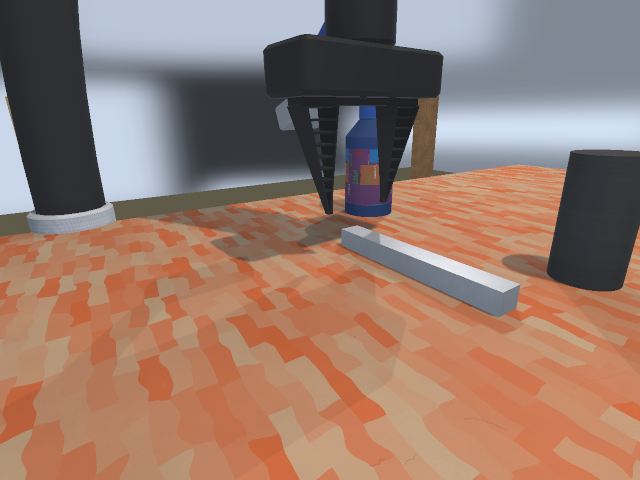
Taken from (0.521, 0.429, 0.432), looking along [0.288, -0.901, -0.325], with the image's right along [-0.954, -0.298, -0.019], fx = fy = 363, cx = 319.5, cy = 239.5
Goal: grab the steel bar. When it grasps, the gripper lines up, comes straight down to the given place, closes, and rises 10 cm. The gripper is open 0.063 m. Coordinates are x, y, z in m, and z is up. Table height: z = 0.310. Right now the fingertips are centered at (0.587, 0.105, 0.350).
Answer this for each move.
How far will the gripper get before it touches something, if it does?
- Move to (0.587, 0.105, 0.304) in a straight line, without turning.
About 0.042 m
